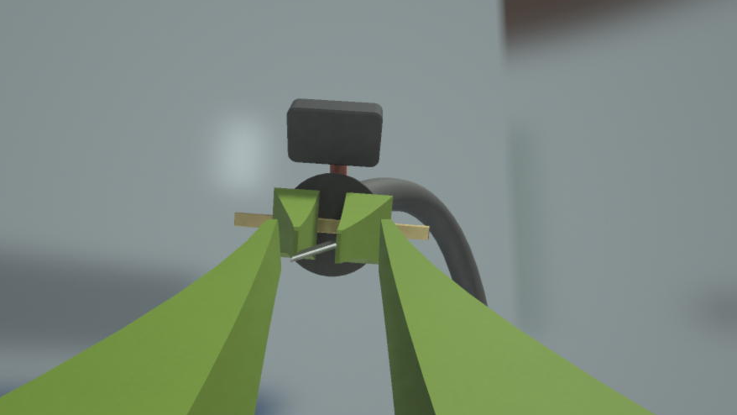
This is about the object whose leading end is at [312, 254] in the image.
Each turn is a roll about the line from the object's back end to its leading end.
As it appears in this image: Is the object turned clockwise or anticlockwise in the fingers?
Anticlockwise
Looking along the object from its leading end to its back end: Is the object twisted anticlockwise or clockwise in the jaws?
Anticlockwise
